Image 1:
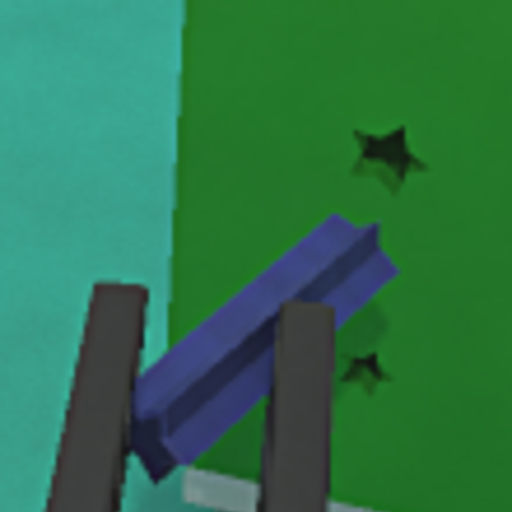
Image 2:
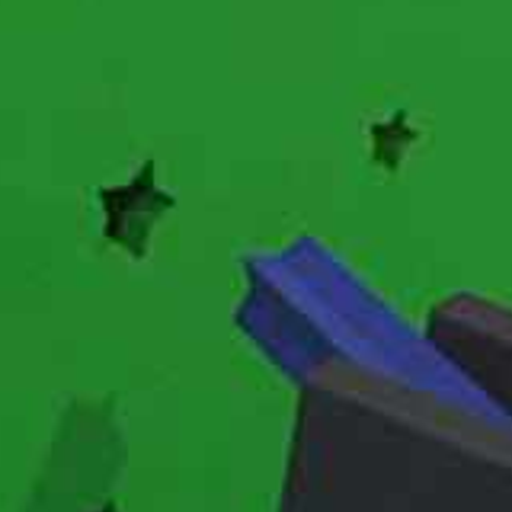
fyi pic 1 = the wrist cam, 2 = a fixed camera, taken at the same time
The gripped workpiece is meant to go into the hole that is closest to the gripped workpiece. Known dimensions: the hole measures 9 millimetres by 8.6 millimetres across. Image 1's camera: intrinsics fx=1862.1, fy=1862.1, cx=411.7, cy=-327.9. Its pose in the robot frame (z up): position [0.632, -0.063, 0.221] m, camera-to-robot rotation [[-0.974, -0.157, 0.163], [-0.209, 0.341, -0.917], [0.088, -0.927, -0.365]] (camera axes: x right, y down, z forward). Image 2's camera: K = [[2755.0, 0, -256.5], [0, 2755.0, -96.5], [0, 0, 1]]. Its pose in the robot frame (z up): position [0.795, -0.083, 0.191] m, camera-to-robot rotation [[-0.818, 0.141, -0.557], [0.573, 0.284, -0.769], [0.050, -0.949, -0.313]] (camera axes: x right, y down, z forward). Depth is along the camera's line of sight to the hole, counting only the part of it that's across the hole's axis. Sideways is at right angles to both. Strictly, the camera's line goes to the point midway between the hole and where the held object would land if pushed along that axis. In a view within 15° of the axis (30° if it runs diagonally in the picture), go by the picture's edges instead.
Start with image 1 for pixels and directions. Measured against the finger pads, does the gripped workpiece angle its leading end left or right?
Right
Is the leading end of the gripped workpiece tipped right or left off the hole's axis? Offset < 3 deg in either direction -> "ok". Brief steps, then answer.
Leading end at (363, 248)
30 mm back along its center line: (162, 426)
If it were straight, that would be at (277, 480)
The difference has a component of 128.0 px left
At about 12.27 px/mm, that's 128.0 / 12.27 = 10.4 mm
Its tail end leans asin(10.4 / 30) = 20° that way, so its leading end points right
Final answer: Right
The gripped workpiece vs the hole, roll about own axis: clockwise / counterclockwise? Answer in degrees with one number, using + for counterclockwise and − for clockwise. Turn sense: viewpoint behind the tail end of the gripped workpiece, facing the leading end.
-3
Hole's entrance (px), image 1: (386, 159)
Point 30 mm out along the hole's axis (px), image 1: (310, 358)
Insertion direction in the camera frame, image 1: [0.21, -0.34, 0.92]
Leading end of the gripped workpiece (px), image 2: (278, 283)
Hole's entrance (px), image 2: (132, 213)
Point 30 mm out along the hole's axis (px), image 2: (436, 377)
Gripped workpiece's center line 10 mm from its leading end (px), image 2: (341, 343)
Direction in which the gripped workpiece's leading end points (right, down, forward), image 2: [-0.25, -0.29, 0.92]
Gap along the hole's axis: 14.2 mm
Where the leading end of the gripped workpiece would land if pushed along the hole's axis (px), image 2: (143, 210)
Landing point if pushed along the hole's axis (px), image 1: (396, 162)
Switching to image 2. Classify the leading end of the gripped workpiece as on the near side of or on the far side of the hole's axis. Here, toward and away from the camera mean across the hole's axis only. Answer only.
Far side
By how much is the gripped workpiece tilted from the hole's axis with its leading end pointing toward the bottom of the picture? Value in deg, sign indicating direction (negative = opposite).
-9
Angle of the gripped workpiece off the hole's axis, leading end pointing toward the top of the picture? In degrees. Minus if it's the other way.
9
